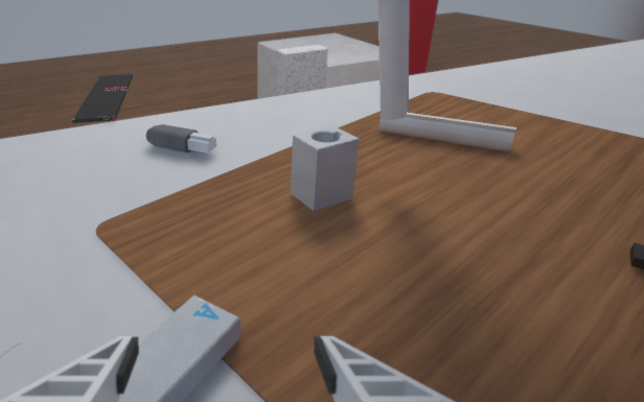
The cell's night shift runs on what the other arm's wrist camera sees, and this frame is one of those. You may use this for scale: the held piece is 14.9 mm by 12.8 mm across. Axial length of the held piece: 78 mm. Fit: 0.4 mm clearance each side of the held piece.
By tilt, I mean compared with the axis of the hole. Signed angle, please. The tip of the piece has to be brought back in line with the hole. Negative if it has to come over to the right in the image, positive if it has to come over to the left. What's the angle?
8°

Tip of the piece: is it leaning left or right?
Right.

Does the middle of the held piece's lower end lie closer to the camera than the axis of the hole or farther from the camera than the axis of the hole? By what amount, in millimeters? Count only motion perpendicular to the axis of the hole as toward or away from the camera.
farther, 26.8 mm

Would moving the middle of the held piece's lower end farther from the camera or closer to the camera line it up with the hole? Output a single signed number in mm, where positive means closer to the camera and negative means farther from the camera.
26.8

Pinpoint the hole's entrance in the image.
(325, 136)

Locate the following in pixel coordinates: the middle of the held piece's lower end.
(393, 115)

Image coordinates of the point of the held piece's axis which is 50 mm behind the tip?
(392, 13)

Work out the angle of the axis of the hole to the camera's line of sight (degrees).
68 degrees

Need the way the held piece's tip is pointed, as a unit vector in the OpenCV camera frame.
[0.18, 0.86, 0.47]

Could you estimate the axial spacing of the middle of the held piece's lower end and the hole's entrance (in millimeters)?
3.4 mm

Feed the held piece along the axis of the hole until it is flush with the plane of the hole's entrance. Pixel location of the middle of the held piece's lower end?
(392, 121)

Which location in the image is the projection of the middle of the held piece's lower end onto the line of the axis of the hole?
(326, 130)

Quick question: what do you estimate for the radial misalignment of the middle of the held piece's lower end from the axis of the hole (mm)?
41.5 mm

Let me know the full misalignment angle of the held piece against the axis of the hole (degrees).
8 degrees
